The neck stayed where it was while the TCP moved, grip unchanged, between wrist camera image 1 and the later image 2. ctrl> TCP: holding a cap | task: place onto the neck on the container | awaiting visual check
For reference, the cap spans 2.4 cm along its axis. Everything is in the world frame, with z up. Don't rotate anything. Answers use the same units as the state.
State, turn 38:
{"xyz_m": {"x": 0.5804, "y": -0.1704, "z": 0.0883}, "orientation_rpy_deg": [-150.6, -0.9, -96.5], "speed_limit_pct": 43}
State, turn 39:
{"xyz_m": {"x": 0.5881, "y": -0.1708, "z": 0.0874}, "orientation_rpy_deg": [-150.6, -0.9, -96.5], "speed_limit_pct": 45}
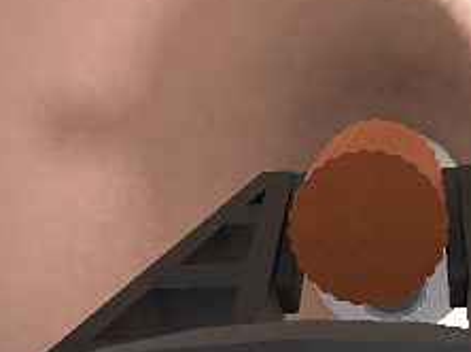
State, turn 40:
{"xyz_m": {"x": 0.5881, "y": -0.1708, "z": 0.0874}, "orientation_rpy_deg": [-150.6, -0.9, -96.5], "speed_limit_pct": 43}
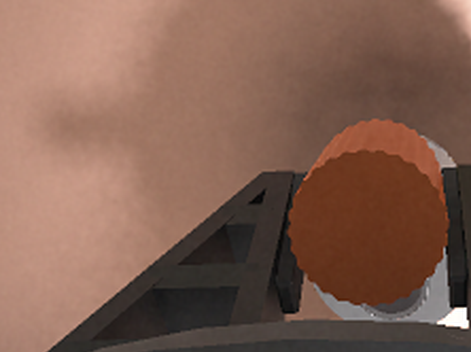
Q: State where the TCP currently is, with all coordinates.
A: {"x": 0.5881, "y": -0.1708, "z": 0.0874}
